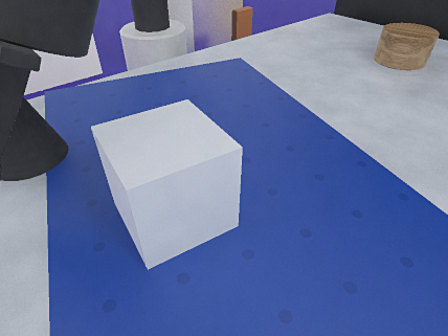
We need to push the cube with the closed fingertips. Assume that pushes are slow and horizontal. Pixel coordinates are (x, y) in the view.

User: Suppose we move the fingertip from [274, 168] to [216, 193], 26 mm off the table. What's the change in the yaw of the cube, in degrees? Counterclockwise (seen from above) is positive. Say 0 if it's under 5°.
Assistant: -15
